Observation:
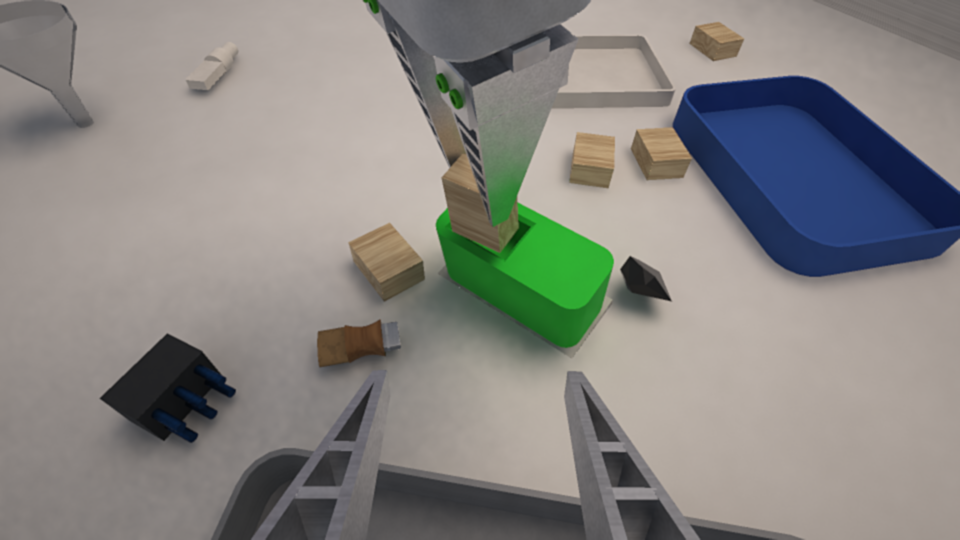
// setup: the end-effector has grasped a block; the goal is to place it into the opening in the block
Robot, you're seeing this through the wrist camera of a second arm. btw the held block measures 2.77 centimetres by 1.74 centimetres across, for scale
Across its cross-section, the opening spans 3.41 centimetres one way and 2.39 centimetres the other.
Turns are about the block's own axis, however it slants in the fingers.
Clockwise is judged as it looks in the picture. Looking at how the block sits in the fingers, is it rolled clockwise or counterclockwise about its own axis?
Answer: counterclockwise
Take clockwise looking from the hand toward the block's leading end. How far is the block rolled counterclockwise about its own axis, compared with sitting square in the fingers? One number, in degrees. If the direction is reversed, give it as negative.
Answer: 27.4
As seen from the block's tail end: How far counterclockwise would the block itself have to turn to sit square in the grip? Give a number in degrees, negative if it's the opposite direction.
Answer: -27.4
